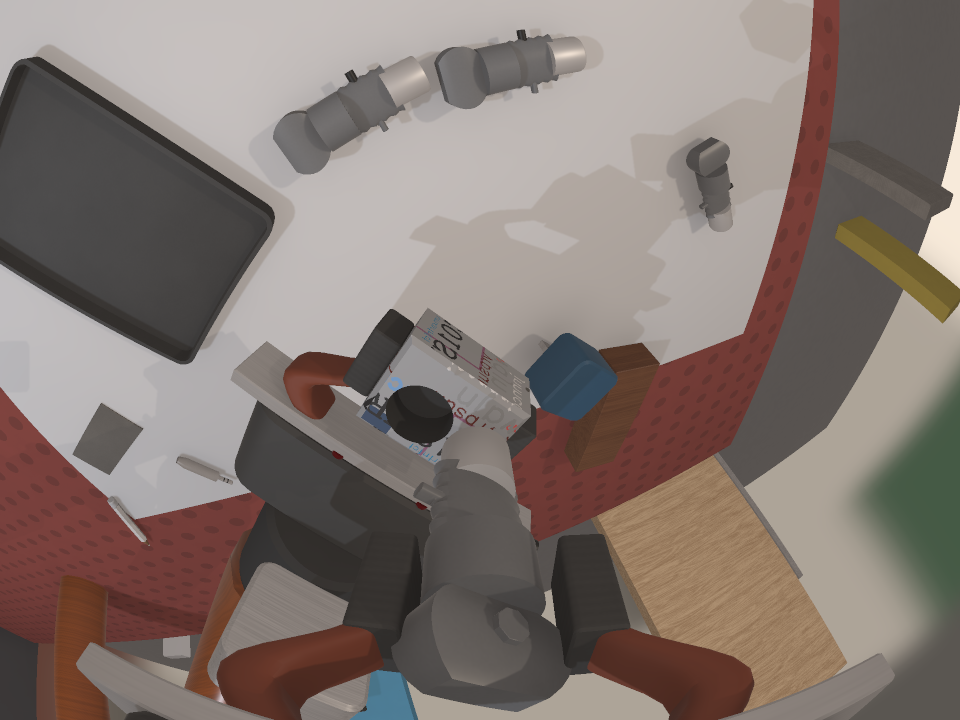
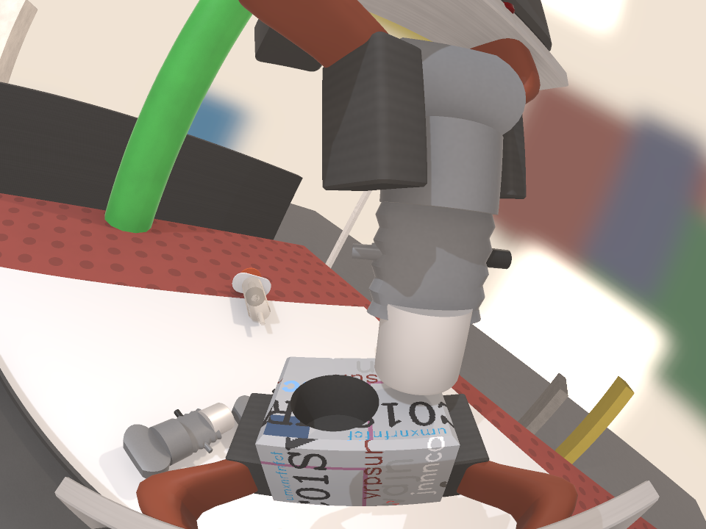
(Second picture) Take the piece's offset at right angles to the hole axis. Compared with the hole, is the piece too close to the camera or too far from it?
Too far
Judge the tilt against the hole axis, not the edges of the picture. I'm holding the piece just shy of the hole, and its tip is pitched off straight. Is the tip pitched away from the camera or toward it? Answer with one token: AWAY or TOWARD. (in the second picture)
TOWARD
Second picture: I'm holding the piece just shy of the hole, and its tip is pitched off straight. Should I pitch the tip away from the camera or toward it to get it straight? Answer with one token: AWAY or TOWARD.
AWAY
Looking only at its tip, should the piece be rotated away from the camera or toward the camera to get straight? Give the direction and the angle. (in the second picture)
Away from the camera, 5°
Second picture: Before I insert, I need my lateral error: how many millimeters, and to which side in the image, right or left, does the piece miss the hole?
17.3 mm, right
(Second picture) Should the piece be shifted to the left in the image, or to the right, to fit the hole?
It should be shifted to the left.
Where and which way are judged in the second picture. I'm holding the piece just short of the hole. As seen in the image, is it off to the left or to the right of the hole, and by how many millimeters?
To the right, 17.3 mm
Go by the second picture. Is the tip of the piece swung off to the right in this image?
No.
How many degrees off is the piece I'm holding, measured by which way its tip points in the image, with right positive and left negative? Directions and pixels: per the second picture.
-4°
